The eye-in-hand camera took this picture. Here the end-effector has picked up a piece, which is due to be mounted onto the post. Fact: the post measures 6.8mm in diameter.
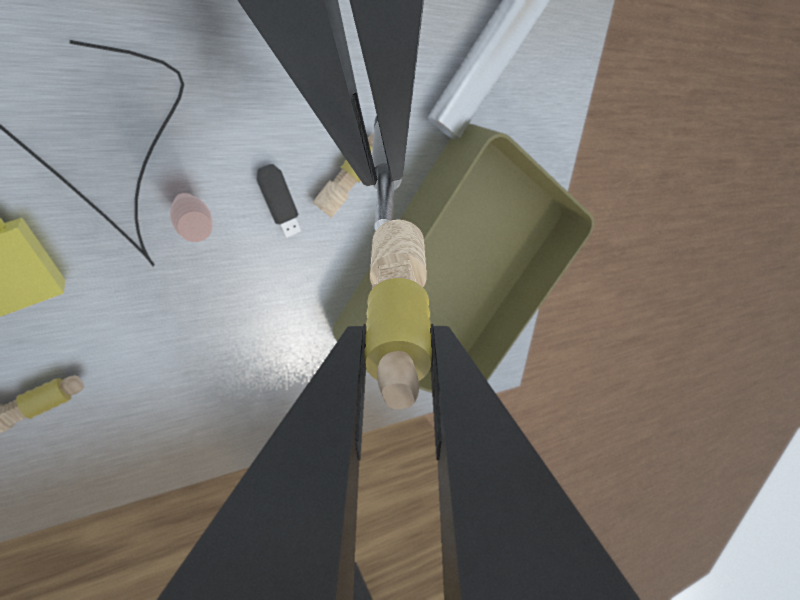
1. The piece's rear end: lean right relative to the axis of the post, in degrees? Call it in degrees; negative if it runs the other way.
0
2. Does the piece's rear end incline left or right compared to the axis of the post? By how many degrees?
0 degrees
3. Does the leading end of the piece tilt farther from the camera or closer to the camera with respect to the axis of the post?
Farther
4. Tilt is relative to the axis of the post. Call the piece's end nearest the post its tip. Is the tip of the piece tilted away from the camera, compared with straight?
Yes
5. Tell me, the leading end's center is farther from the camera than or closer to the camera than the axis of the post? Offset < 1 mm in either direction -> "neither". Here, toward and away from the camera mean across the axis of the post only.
Closer
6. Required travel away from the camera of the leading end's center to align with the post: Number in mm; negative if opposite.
2.0
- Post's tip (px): (383,226)
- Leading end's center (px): (398,241)
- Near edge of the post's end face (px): (383,218)
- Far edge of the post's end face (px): (383,234)
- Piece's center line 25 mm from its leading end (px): (398,287)
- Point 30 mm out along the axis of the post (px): (381,280)
